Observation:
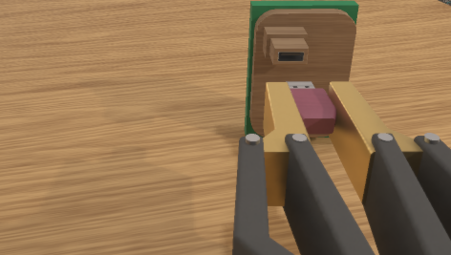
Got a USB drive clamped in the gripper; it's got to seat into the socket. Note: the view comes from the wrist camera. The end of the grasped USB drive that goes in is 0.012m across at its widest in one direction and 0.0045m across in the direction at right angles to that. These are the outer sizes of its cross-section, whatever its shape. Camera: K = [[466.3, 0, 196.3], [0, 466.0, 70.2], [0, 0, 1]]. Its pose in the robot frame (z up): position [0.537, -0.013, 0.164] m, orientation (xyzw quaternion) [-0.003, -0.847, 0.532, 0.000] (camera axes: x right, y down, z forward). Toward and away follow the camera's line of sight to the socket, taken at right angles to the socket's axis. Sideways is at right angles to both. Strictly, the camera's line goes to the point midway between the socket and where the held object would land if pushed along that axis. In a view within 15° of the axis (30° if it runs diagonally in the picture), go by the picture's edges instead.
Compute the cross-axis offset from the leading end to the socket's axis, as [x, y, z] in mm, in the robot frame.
[-0.8, 0.0, 4.4]
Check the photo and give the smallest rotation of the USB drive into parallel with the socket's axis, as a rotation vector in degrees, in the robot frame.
[-2, 0, -1]
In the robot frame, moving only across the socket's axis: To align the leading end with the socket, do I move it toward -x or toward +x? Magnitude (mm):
-x, 0.8 mm
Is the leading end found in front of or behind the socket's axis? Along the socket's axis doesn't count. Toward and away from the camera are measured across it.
Behind
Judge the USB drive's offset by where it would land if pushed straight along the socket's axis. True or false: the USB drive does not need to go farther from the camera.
True
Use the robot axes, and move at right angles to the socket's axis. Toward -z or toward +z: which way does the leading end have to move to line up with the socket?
+z
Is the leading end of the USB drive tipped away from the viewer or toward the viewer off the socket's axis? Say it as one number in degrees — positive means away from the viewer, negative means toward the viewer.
+2
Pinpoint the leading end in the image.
[297, 85]
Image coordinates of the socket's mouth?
[290, 56]
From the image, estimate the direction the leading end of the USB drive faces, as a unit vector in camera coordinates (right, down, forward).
[-0.02, -0.40, 0.92]
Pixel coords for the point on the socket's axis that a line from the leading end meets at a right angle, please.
[300, 77]
